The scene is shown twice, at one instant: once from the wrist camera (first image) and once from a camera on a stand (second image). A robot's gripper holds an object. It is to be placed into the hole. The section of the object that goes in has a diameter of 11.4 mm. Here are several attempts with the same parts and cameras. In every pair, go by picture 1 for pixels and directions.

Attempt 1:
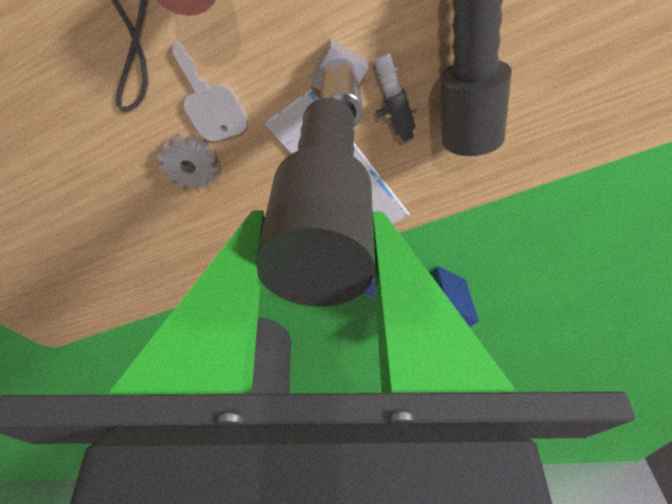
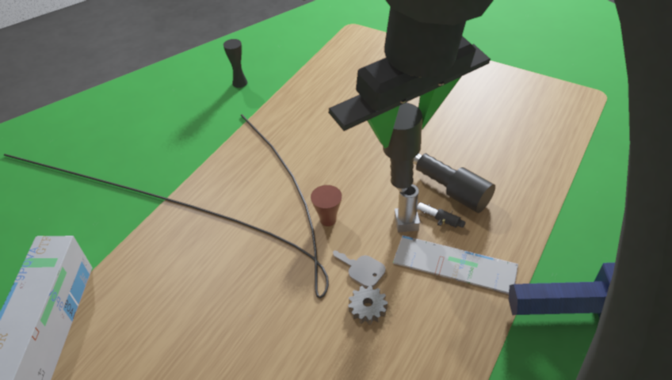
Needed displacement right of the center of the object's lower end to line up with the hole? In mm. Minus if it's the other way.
5

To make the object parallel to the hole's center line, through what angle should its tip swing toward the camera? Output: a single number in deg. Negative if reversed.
0

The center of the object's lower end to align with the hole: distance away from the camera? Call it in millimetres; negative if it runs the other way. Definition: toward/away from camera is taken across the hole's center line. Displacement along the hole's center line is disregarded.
4

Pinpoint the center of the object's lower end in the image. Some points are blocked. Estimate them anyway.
(329, 106)

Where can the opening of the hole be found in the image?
(341, 113)

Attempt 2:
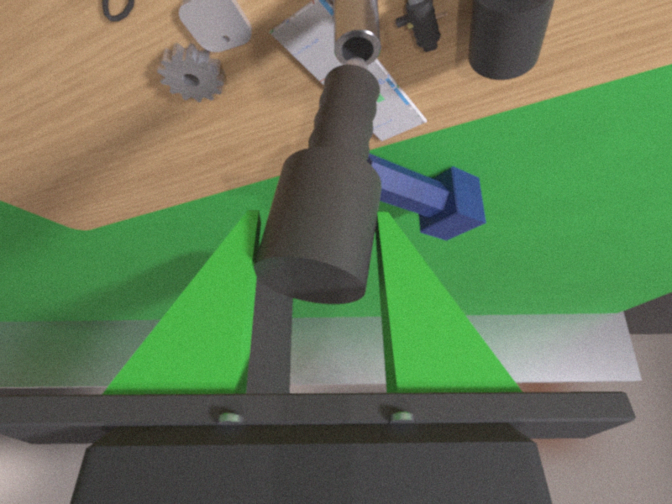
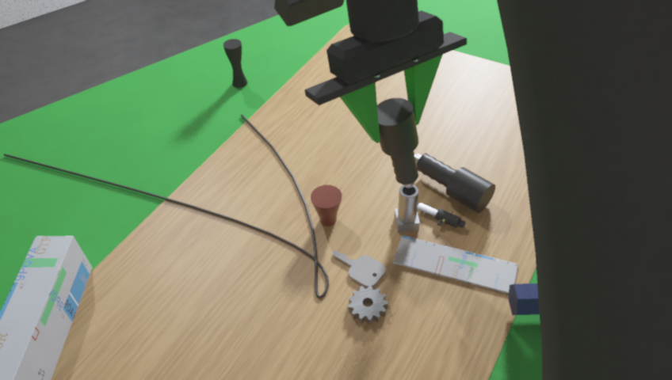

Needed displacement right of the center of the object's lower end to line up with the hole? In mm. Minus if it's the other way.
0

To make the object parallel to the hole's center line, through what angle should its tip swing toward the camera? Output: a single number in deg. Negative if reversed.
6

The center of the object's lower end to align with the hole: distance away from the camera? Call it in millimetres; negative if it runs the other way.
0

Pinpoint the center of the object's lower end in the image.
(357, 64)

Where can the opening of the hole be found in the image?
(357, 50)

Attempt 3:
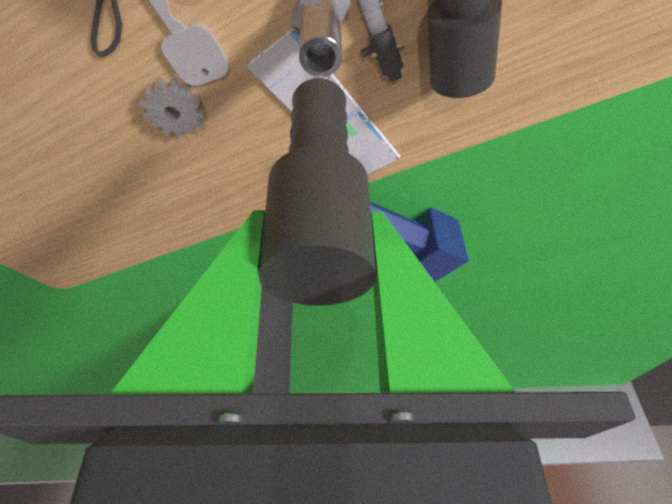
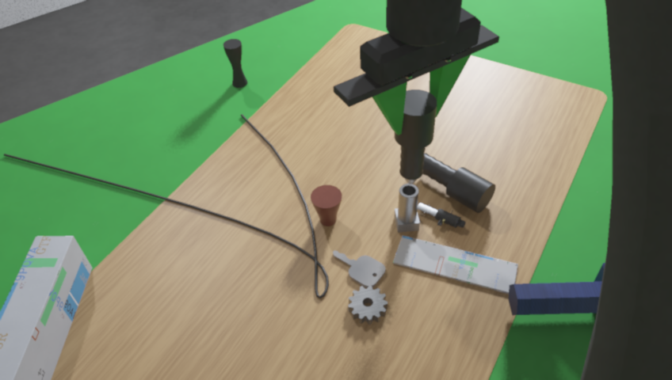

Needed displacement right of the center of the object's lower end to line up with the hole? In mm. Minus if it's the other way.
1

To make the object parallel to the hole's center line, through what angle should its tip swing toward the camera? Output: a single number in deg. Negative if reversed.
0

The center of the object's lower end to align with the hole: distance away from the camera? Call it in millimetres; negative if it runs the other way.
-2

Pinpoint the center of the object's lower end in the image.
(319, 82)

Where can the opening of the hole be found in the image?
(320, 58)

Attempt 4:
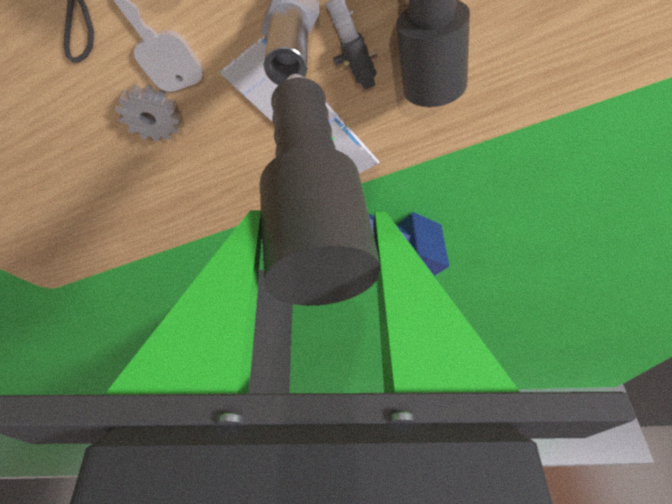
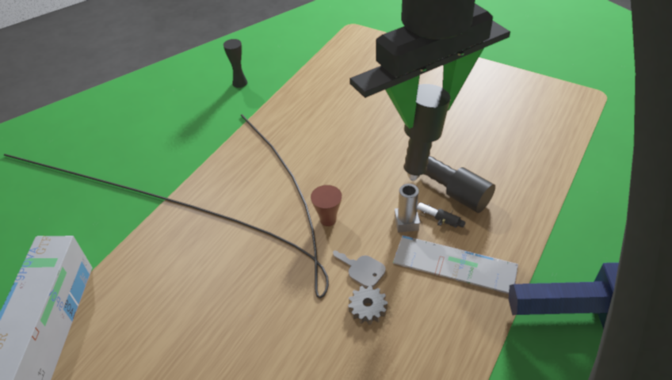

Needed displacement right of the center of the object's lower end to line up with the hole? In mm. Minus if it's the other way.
-4

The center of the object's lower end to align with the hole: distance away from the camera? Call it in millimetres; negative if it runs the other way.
2

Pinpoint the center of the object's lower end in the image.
(295, 81)

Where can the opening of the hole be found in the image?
(285, 68)

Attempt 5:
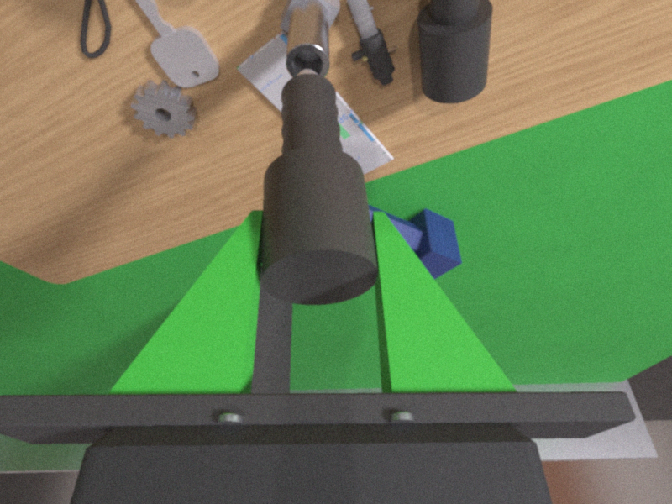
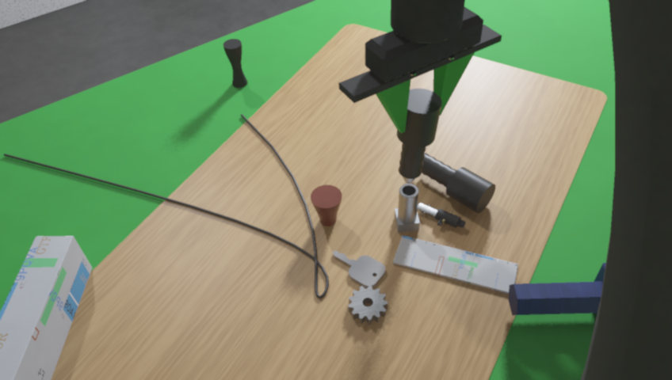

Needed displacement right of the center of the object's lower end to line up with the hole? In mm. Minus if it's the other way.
0

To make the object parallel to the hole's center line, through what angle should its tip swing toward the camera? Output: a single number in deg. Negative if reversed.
-1

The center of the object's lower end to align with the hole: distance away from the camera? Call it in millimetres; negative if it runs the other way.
2

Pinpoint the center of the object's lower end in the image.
(307, 76)

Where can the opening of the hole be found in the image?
(307, 65)

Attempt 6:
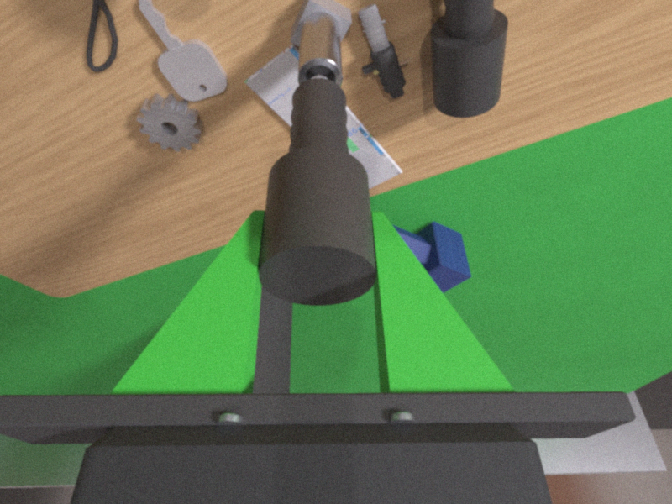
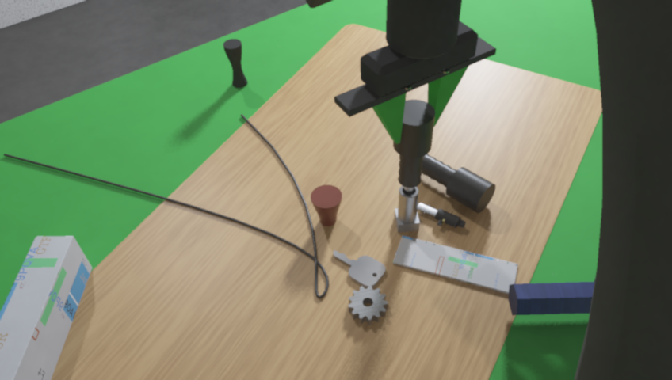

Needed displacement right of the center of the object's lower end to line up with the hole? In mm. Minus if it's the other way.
0

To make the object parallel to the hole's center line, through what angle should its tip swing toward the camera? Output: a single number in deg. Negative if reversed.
0

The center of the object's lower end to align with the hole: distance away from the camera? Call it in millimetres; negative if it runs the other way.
0

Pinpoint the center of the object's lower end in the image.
(319, 82)

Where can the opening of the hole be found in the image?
(320, 79)
